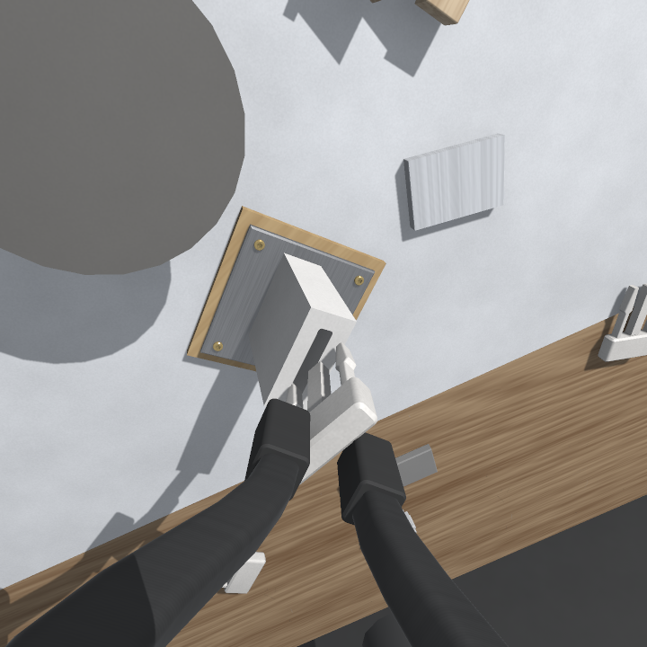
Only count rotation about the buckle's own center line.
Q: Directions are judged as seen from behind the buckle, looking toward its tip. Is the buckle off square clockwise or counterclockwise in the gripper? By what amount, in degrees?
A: 23.0 degrees clockwise
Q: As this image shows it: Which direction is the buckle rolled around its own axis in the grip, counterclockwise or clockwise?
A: clockwise
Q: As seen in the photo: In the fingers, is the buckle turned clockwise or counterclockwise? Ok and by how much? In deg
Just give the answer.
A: 23.0 degrees clockwise
